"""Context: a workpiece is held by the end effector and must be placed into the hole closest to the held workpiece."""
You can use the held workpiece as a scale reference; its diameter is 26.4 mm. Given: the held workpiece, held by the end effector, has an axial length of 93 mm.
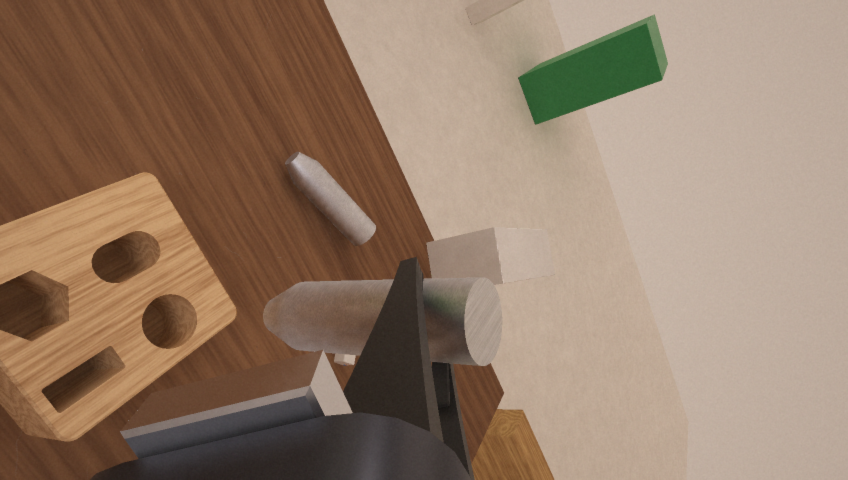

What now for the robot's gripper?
Swing the workpiece's rear end 7° toward the top of the picture and 4° toward the viewer, pivoting on its tip. Move the workpiece 5.2 mm toward the top of the picture. Then push it straight in.
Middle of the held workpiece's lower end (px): (277, 314)
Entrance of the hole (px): (170, 321)
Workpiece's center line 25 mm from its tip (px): (322, 316)
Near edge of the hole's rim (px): (141, 325)
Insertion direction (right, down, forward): [-0.79, 0.19, 0.58]
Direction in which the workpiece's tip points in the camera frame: [-0.84, 0.06, 0.54]
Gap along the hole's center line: 88.3 mm
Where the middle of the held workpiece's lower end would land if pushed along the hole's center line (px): (171, 331)
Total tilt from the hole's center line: 8°
